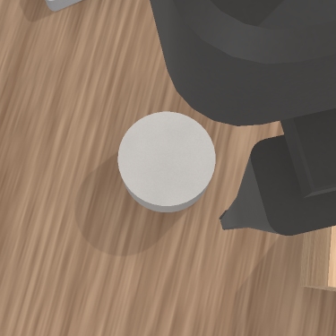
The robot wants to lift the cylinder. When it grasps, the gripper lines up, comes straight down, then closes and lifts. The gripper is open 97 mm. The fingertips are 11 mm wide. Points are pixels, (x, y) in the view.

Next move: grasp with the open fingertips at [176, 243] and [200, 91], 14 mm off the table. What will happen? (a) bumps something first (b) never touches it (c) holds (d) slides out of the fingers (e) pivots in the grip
c
